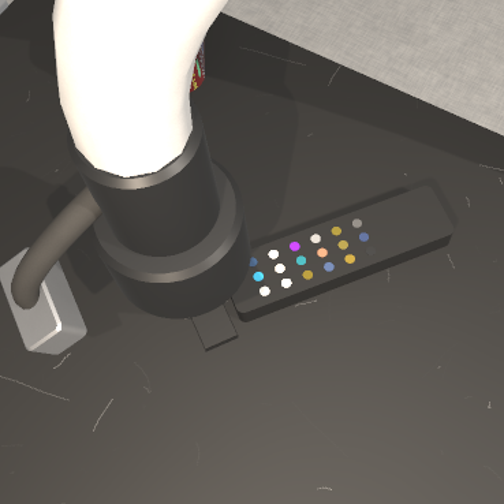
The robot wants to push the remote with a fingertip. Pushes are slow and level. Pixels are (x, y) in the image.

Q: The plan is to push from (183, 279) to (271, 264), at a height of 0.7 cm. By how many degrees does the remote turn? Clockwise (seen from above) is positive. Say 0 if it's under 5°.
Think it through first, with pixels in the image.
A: In the image, it goes mostly right.
The center of mass is at (337, 252).
The push's line passes through the center of mass.
Pushing right, through the center of mass, slides it with almost no turn.
Answer: 0
